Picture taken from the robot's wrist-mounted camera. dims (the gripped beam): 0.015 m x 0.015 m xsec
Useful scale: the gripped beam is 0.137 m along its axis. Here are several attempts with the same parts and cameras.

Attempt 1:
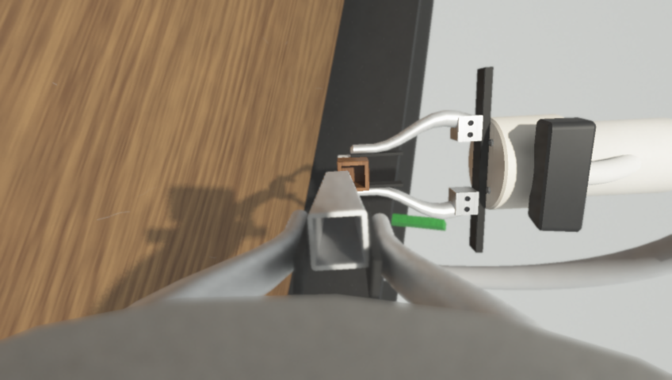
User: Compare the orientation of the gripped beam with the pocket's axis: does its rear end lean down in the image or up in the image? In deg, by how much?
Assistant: Up, 7°
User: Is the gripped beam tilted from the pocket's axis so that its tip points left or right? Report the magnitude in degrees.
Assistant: Left, 1°
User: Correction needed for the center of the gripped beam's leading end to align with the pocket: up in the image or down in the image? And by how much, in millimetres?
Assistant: Up, 1.5 mm
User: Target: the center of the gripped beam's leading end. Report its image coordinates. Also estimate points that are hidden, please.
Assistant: (337, 182)
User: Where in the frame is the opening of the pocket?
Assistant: (353, 177)
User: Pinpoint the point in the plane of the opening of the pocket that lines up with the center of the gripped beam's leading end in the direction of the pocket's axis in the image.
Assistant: (338, 179)
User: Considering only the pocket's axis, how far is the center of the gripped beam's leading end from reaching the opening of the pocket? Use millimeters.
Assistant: Unclear from nearly end-on: roughly 0 to 19 mm. A look from the side would help.

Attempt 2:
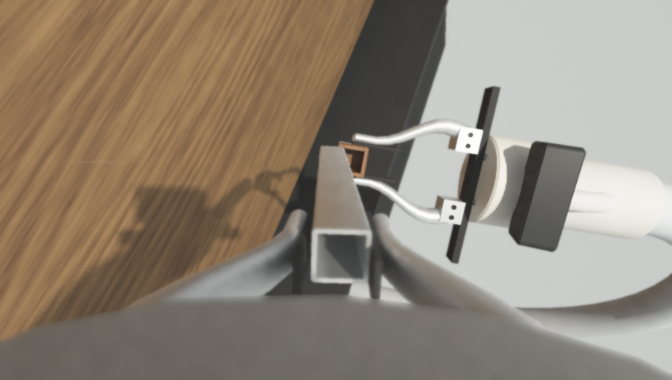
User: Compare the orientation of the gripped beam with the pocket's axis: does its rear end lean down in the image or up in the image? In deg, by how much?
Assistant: Down, 6°
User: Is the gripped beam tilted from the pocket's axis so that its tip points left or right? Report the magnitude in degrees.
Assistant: Left, 2°
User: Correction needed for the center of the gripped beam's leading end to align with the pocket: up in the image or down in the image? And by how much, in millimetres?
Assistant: Down, 3.5 mm
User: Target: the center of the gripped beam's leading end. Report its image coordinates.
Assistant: (331, 158)
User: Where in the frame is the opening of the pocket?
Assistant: (351, 160)
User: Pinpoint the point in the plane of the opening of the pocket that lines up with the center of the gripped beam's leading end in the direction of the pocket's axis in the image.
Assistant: (332, 155)
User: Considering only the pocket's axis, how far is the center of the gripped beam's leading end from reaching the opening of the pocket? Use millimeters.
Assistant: Unclear from nearly end-on: roughly 1 to 26 mm. A look from the side would help.

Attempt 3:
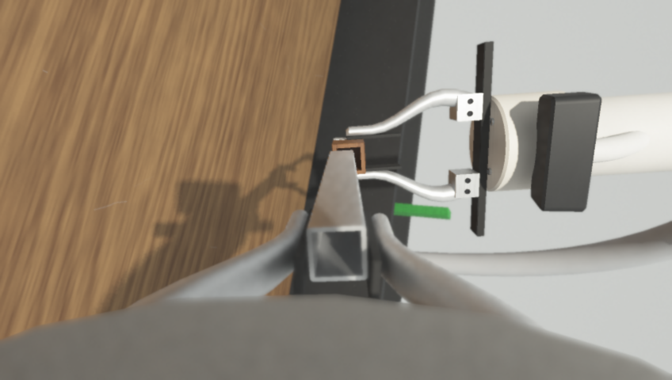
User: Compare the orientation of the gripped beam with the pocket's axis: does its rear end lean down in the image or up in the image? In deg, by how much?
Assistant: Up, 1°
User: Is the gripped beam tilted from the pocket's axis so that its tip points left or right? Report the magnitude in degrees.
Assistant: Left, 1°
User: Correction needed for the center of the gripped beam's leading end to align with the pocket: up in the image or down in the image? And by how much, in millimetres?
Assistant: Up, 0.6 mm
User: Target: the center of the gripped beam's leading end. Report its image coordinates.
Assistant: (342, 162)
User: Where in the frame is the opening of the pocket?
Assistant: (349, 159)
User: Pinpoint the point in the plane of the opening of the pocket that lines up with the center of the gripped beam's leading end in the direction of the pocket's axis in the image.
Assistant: (342, 160)
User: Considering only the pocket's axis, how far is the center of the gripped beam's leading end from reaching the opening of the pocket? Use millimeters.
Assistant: Unclear from nearly end-on: roughly 0 to 14 mm. A look from the side would help.

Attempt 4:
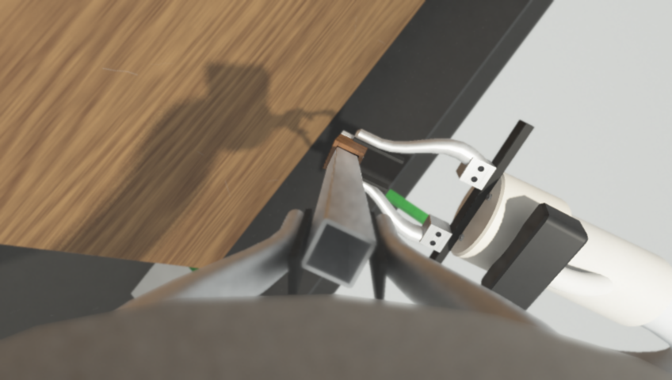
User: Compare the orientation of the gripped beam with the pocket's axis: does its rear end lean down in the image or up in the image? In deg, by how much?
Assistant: Up, 6°
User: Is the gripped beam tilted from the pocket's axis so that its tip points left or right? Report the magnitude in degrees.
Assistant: Left, 10°
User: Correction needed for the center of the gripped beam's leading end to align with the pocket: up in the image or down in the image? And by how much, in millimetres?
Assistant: Down, 0.3 mm
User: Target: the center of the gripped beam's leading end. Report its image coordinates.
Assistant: (342, 162)
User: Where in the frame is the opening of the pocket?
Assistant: (343, 161)
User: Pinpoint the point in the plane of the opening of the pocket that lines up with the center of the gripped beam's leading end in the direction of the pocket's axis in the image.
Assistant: (343, 160)
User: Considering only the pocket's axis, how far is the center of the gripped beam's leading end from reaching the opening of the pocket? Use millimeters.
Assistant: 3.5 mm

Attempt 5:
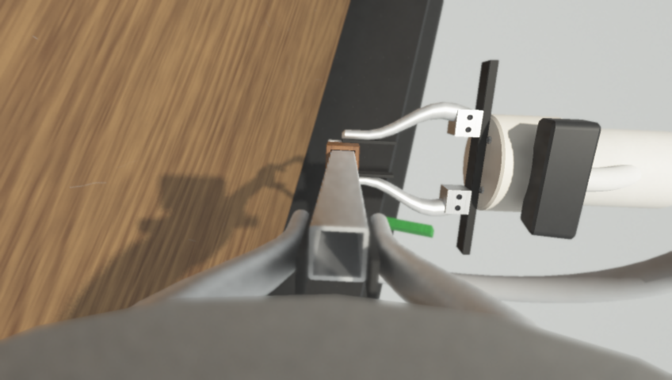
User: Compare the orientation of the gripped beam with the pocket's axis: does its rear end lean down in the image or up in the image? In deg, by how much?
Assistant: 0°
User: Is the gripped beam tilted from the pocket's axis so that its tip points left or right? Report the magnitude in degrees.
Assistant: 0°
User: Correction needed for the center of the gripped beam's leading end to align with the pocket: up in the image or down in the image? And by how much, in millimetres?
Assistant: 0.0 mm
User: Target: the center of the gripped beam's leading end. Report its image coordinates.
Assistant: (342, 162)
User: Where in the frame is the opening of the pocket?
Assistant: (342, 162)
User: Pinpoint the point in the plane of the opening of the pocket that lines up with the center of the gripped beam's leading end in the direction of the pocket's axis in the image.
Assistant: (342, 162)
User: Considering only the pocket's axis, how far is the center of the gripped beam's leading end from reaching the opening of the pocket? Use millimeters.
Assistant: Unclear from nearly end-on: roughly 0 to 7 mm. A look from the side would help.

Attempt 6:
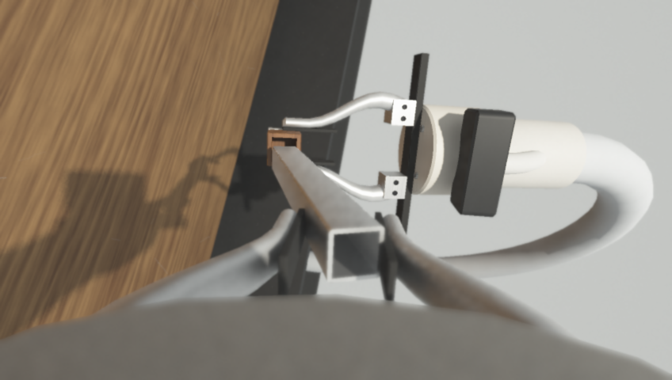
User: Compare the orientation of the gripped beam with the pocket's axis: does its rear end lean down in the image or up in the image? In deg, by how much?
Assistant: 0°
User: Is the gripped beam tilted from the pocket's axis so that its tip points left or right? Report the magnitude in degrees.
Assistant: Left, 7°
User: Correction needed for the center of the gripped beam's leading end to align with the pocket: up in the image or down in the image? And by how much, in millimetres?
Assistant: Up, 4.3 mm
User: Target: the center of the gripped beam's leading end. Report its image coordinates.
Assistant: (284, 158)
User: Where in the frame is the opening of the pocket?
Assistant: (284, 150)
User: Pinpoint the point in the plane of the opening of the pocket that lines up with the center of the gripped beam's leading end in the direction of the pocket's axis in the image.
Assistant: (284, 156)
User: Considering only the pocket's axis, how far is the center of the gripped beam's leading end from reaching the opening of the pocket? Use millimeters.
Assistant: Unclear from nearly end-on: roughly 0 to 12 mm. A look from the side would help.

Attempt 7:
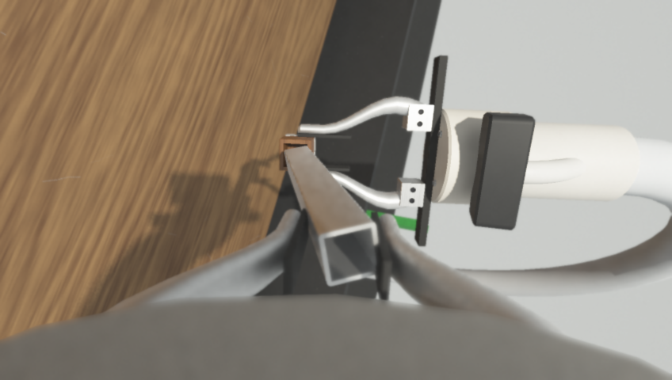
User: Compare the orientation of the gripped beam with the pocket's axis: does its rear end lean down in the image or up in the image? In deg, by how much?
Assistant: Down, 1°
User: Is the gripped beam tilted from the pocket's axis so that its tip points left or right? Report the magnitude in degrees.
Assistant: Left, 13°
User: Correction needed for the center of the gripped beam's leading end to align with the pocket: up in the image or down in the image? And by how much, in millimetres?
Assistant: Up, 0.9 mm
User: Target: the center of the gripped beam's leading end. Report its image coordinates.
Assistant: (297, 159)
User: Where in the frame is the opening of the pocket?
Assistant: (295, 155)
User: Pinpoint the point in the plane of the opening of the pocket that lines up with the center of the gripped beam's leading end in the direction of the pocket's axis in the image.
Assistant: (299, 157)
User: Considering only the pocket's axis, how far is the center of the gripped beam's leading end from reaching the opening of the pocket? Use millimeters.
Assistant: Unclear from nearly end-on: roughly 0 to 16 mm. A look from the side would help.

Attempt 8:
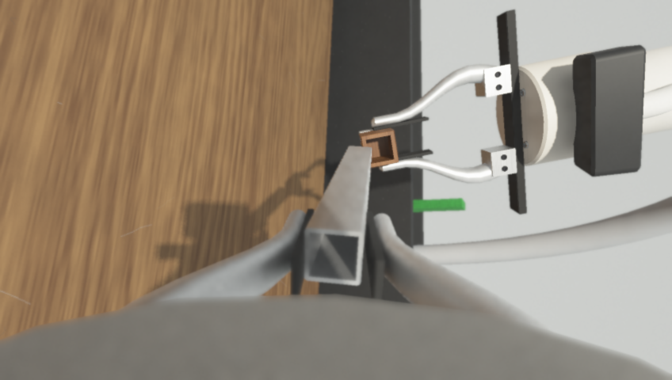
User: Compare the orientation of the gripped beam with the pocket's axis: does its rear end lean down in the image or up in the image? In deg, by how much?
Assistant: Down, 1°
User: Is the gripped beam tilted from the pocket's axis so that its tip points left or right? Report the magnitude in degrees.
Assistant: Right, 5°
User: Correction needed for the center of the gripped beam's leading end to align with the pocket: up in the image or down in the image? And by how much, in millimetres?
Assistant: Up, 5.3 mm
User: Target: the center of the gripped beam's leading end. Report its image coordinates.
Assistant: (359, 158)
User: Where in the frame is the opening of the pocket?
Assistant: (380, 149)
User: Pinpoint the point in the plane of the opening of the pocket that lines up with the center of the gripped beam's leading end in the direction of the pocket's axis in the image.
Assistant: (359, 157)
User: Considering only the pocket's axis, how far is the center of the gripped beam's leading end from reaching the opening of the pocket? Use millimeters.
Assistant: Unclear from nearly end-on: roughly 0 to 9 mm. A look from the side would help.
